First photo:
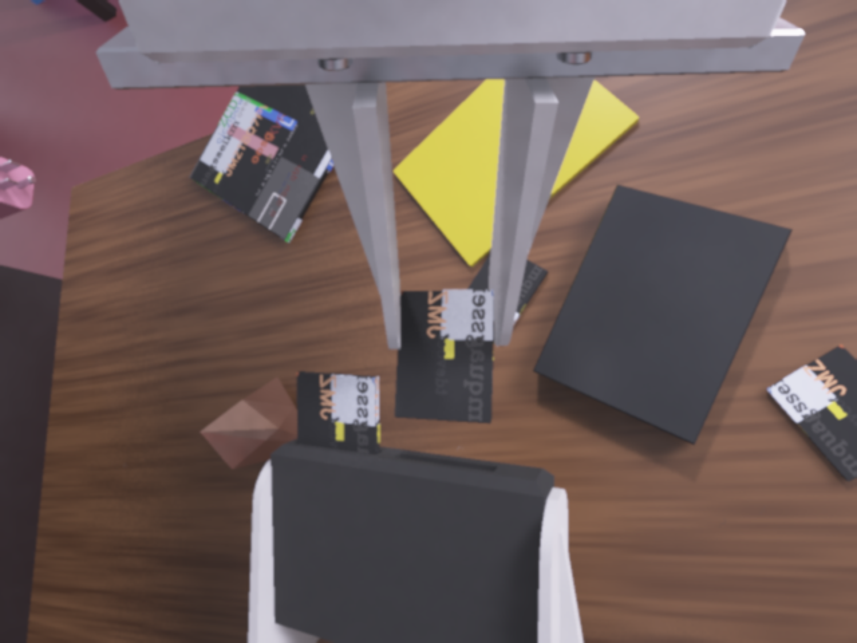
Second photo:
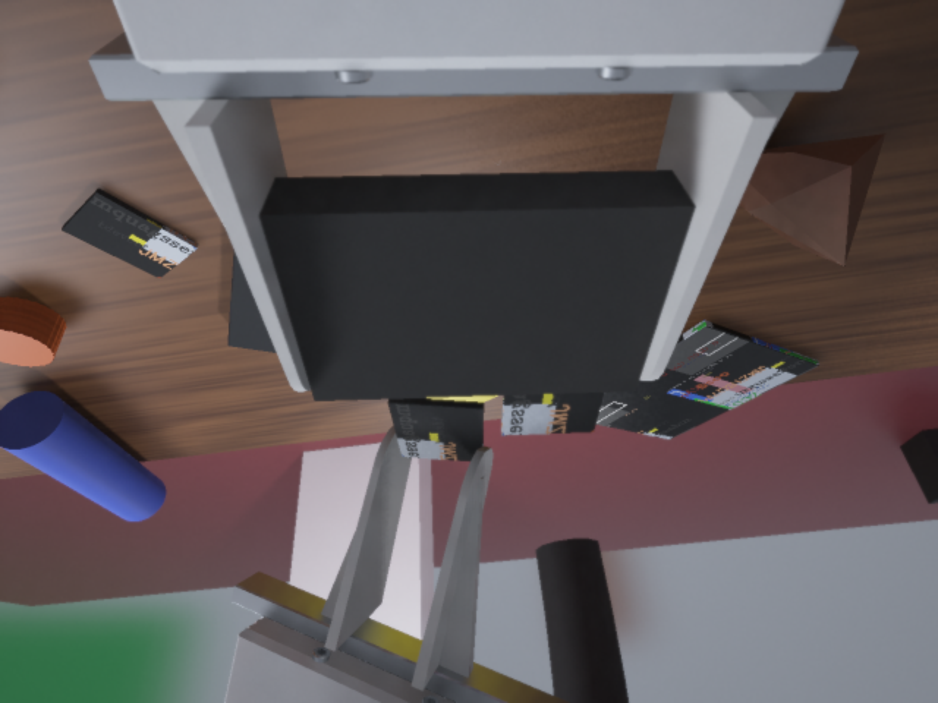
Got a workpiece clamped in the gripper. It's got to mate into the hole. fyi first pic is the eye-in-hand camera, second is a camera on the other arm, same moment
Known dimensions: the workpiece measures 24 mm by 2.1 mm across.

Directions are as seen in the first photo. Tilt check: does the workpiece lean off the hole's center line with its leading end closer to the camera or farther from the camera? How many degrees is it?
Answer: closer, 10°

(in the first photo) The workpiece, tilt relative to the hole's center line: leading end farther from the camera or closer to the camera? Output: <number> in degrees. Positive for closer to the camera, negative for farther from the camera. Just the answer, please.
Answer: 10
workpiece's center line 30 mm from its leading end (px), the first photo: (446, 298)
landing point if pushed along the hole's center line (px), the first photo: (442, 457)

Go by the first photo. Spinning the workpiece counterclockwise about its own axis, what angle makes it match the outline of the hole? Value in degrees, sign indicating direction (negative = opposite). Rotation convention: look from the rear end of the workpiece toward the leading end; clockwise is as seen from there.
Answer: -7

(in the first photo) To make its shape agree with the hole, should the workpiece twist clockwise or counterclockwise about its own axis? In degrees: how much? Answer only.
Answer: clockwise, 7°
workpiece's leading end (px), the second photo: (435, 402)
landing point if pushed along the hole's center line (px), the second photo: (434, 376)
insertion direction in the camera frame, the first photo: [0.00, 1.00, 0.06]
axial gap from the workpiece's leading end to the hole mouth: 0.9 cm

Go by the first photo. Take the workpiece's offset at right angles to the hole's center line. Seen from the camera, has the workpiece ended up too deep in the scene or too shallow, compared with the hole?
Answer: Too deep

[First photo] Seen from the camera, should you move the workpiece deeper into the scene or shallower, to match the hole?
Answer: Shallower
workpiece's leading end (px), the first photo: (442, 420)
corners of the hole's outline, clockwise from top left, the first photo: (393, 457), (400, 453), (498, 466), (494, 471)
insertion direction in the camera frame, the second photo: [0.00, -0.71, -0.70]
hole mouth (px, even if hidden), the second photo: (427, 385)
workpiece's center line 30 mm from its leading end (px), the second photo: (442, 453)
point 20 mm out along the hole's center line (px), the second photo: (431, 436)

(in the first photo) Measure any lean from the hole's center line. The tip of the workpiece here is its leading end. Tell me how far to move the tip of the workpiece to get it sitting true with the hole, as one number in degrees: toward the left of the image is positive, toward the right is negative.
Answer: -2°

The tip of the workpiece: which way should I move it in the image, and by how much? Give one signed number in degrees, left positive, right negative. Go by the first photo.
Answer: -2°

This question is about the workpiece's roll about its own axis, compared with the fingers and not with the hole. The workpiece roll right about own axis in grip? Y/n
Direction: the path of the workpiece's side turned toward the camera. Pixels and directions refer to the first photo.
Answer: no
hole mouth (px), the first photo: (444, 461)

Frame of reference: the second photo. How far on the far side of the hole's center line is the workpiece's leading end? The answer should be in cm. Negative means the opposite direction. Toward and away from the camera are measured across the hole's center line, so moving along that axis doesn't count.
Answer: 0.3
